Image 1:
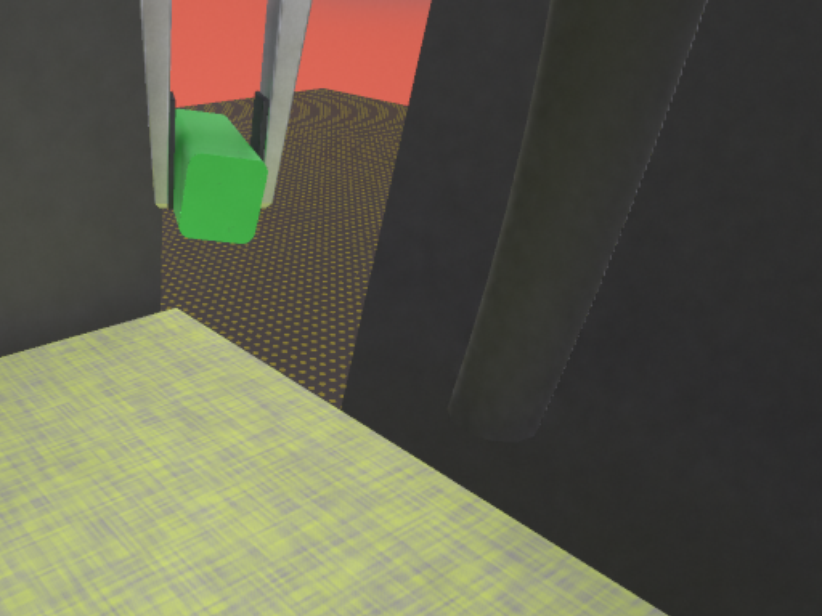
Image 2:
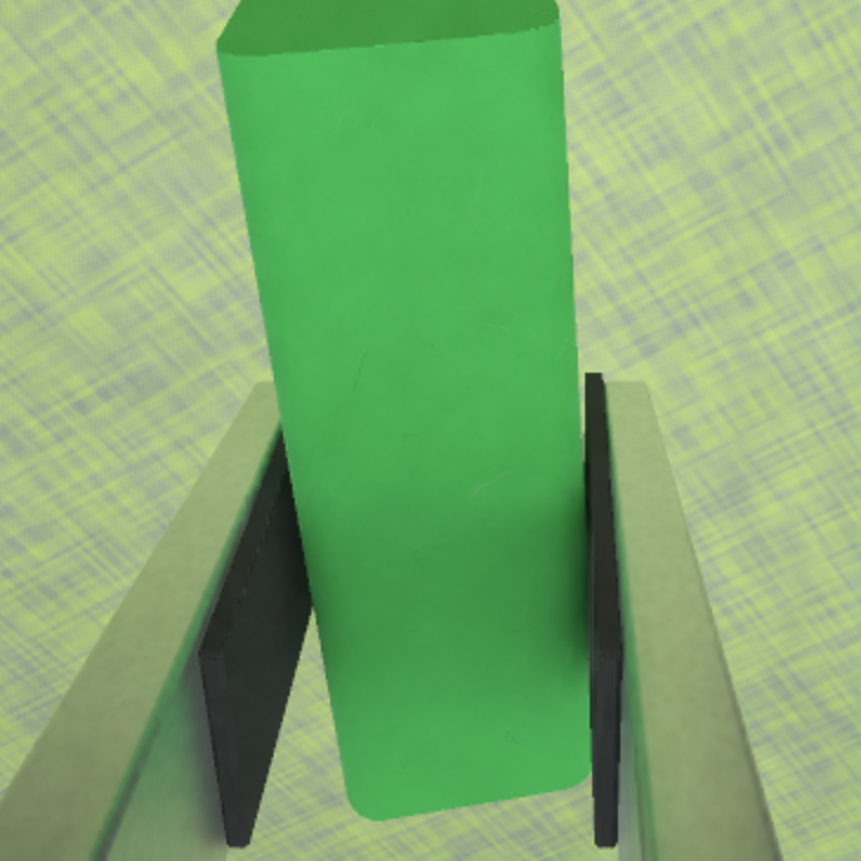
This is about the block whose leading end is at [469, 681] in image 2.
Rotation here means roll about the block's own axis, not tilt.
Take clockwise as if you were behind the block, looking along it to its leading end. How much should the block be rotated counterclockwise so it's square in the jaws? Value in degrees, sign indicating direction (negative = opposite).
-7
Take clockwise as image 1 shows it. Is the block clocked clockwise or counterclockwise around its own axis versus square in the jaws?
clockwise
